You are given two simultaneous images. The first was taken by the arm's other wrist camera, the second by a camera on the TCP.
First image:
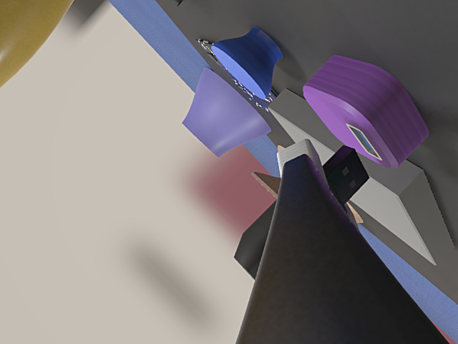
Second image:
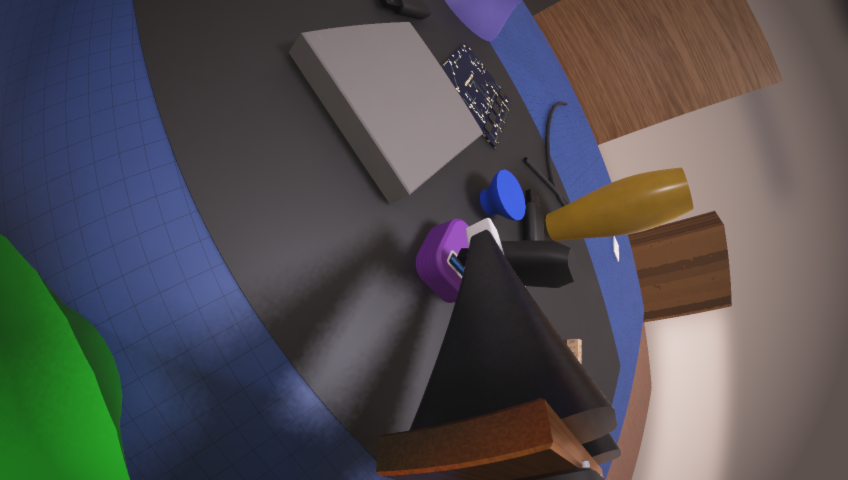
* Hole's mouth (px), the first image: (364, 142)
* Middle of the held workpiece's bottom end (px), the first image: (357, 161)
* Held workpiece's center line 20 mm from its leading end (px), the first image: (307, 211)
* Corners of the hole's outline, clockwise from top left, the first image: (348, 125), (360, 131), (379, 158), (368, 152)
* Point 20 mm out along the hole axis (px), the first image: (314, 195)
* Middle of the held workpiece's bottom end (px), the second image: (465, 262)
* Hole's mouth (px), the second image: (459, 266)
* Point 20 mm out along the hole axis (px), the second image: (501, 257)
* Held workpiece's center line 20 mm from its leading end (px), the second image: (511, 263)
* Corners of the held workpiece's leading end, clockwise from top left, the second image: (460, 247), (474, 267), (470, 276), (455, 256)
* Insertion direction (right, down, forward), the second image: [-0.68, 0.22, 0.70]
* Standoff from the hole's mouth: 5 mm
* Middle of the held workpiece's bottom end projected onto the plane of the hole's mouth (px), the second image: (455, 264)
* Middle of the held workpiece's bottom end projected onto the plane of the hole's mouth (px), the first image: (369, 147)
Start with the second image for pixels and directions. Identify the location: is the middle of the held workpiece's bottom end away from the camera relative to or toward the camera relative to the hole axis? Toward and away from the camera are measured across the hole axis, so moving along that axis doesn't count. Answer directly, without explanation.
Toward
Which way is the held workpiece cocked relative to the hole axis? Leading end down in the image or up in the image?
Up
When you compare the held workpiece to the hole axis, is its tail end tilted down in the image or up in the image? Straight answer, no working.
Down
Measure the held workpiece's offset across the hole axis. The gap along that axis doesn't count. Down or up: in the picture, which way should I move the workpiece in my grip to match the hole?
down
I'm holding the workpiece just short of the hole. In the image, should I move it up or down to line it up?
down
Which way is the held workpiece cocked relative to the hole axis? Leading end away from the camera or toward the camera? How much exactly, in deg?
0°
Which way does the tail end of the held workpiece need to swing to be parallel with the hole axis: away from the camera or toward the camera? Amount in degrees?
0°
